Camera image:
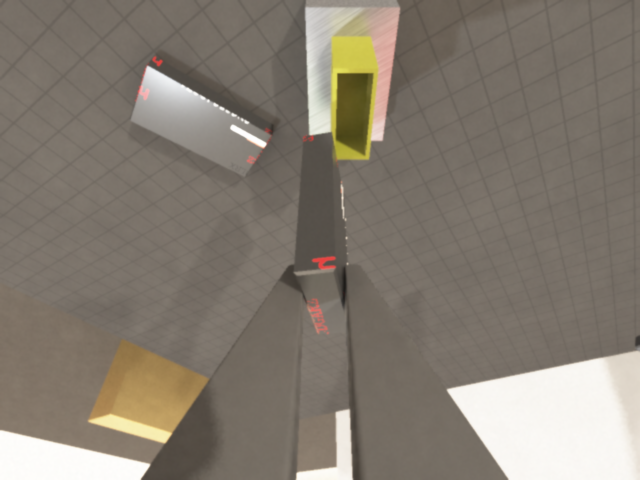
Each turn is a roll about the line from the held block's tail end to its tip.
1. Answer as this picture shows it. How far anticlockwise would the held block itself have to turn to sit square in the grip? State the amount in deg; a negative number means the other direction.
-10
